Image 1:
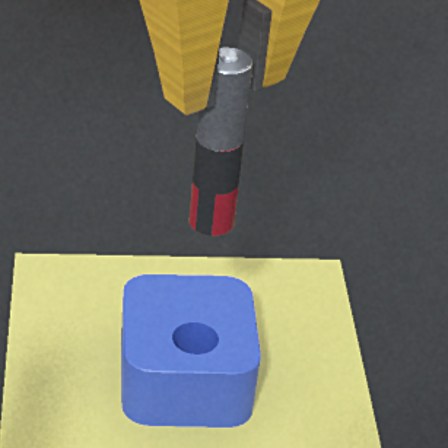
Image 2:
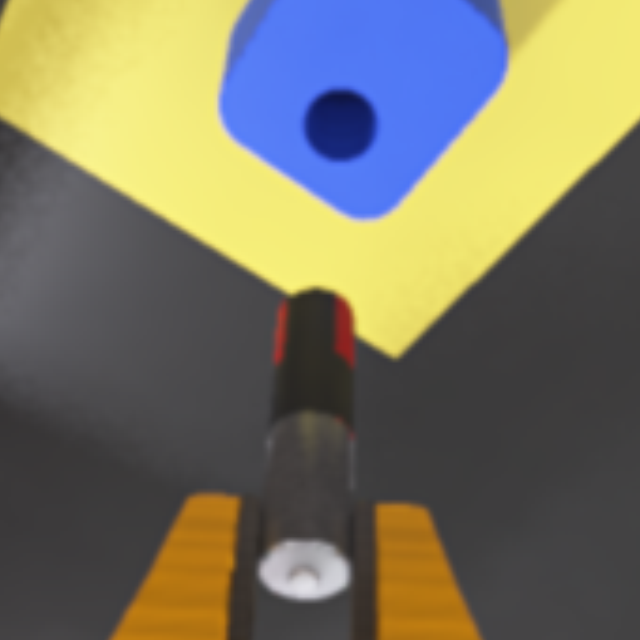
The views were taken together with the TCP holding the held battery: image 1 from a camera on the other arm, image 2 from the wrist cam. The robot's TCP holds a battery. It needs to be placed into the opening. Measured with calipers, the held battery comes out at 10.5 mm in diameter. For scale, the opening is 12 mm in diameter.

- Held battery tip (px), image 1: (211, 222)
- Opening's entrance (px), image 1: (195, 338)
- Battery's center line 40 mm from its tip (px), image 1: (226, 75)
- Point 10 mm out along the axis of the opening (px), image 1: (198, 309)
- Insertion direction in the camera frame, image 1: [0.00, 0.76, 0.65]
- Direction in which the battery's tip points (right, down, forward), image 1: [0.00, 0.76, 0.65]
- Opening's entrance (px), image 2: (340, 126)
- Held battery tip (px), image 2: (317, 317)
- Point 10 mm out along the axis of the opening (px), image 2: (339, 160)
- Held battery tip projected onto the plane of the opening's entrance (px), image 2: (325, 151)
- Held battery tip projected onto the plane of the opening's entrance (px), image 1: (198, 351)

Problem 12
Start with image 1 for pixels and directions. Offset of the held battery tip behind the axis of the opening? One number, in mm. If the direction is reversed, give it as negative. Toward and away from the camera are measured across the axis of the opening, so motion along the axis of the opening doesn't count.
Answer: -5

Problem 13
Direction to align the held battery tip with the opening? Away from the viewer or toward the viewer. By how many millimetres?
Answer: Away, 5 mm
